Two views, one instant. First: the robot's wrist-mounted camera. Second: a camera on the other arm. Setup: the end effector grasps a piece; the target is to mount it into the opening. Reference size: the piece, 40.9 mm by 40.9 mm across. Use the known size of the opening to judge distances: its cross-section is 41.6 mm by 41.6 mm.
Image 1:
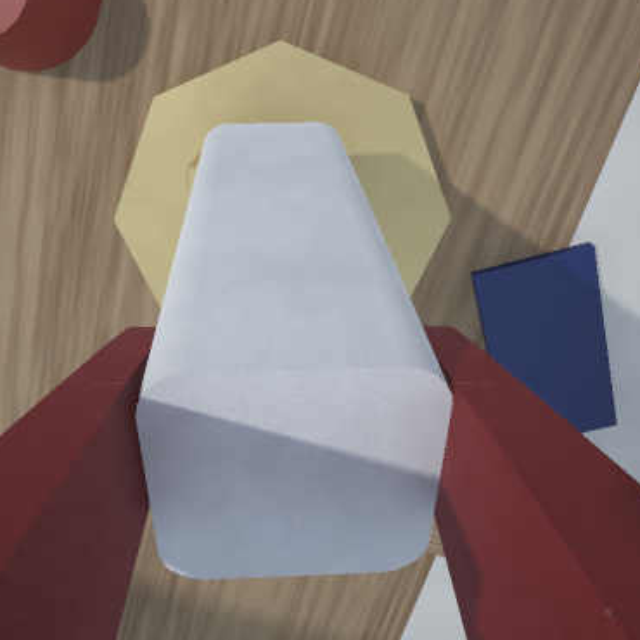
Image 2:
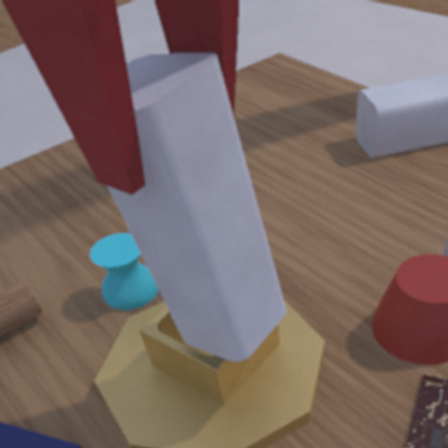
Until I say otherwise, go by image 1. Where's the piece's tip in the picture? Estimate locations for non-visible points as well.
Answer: (273, 188)

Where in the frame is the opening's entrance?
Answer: (266, 242)

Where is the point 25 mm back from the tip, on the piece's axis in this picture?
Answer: (275, 222)

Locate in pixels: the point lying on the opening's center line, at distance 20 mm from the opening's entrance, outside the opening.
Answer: (264, 262)

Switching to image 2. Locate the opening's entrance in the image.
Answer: (208, 318)

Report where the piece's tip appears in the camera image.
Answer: (234, 324)

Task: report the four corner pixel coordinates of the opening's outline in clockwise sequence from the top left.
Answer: (151, 327), (203, 281), (264, 308), (214, 360)

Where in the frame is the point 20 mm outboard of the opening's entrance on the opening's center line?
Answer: (201, 288)

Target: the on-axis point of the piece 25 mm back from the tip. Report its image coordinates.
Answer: (219, 283)

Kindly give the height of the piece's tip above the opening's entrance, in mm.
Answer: 8.6

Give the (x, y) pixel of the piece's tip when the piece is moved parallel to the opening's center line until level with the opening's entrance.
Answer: (236, 336)

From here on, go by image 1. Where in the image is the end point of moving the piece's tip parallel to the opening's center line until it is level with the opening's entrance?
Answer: (273, 182)

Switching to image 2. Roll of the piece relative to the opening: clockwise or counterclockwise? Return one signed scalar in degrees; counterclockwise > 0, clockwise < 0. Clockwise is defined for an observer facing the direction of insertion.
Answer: 0

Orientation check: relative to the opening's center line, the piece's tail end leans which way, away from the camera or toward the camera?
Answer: away

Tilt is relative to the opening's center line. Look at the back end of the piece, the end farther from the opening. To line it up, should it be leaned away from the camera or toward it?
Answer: Toward it

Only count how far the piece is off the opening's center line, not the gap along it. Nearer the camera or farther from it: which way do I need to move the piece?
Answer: Farther from it.

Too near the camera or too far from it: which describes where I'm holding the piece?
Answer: Too near the camera.

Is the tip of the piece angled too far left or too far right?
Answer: Too far right
